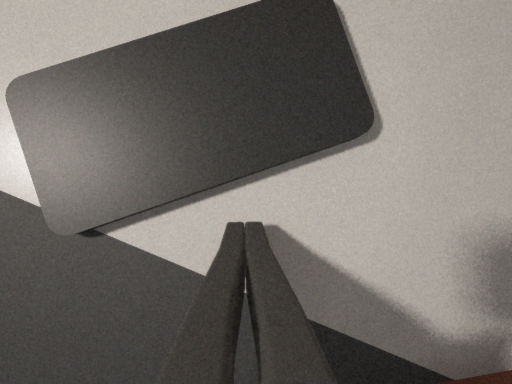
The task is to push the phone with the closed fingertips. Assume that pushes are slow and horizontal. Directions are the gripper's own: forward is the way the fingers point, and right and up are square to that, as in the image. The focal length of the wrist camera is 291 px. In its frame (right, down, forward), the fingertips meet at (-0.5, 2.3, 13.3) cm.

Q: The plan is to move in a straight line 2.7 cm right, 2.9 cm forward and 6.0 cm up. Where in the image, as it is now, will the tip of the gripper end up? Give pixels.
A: (300, 99)

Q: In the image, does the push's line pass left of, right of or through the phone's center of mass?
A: Right of it

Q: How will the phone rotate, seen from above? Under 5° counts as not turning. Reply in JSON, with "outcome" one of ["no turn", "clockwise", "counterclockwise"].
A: {"outcome": "counterclockwise"}
